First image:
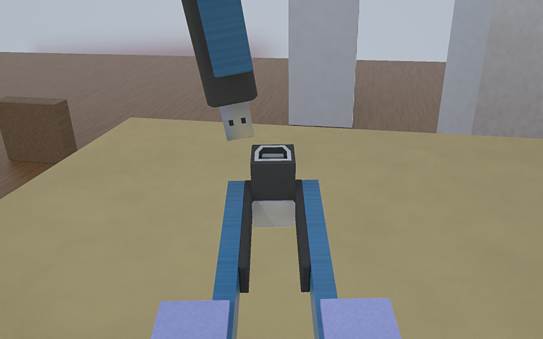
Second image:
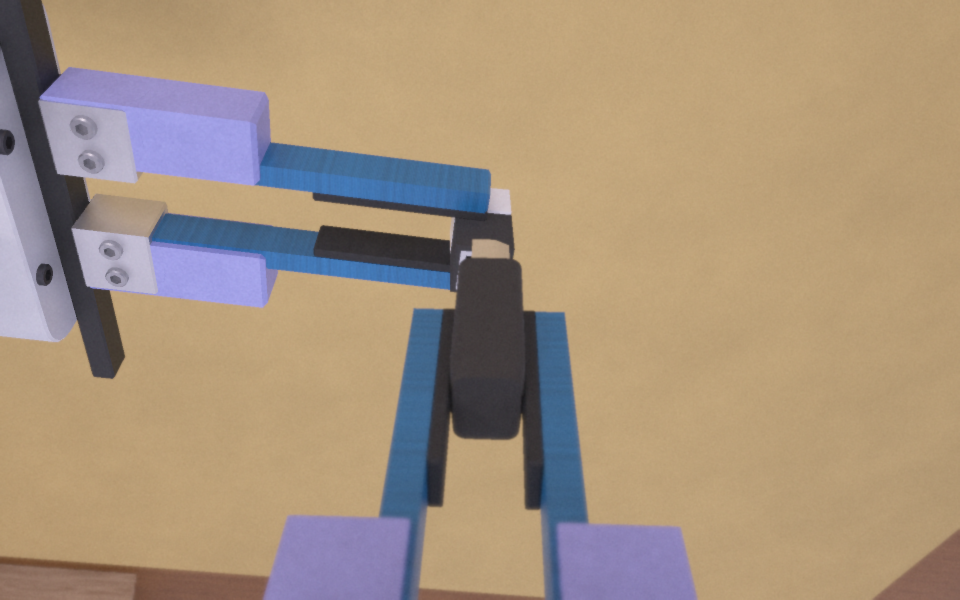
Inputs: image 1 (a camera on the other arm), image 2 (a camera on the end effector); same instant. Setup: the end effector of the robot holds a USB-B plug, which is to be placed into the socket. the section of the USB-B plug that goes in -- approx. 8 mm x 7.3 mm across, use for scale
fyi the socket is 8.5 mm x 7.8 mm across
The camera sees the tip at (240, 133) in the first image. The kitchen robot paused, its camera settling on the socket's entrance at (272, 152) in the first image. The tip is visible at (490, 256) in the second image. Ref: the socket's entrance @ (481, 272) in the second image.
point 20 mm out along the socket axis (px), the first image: (271, 89)
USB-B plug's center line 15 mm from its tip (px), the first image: (230, 86)
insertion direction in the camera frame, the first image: [0.01, 0.87, 0.49]
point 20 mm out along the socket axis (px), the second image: (484, 336)
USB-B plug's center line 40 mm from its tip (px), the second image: (487, 381)
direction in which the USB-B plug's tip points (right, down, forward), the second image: [0.02, -0.55, 0.84]
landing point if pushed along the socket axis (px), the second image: (489, 237)
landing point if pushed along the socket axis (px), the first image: (241, 152)

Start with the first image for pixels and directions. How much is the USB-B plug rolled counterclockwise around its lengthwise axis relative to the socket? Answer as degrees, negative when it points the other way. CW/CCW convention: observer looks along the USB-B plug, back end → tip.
6

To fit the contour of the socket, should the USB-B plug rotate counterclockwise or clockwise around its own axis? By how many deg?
clockwise, 6 degrees

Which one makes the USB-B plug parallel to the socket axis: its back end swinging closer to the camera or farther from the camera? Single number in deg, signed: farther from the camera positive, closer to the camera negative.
4

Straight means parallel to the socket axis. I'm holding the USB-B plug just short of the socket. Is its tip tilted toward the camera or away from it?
Away from the camera.

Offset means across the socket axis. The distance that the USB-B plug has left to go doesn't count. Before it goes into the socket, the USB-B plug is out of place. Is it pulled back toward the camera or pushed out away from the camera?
Pushed out

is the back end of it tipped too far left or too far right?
left

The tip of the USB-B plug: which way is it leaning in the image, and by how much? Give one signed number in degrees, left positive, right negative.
-8°

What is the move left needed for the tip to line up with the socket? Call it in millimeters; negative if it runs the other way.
-9.5

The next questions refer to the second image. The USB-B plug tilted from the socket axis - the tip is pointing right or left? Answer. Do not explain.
right

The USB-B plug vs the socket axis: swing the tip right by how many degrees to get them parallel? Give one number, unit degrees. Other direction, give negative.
-2
